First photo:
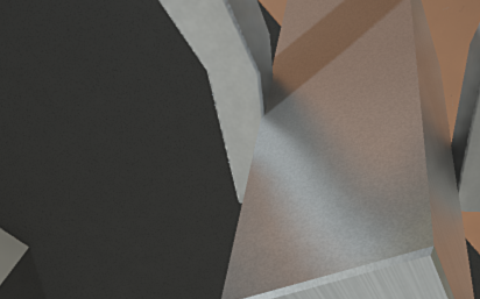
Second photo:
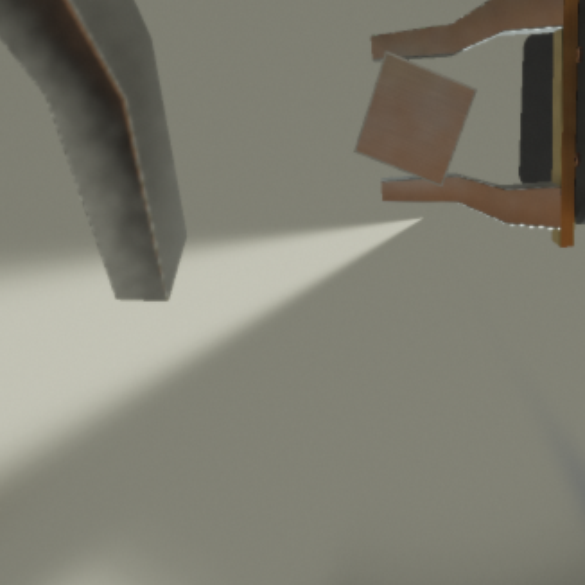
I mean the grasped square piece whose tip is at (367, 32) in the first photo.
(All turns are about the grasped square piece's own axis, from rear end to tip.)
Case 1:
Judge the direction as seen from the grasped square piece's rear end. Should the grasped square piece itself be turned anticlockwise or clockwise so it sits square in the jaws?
clockwise
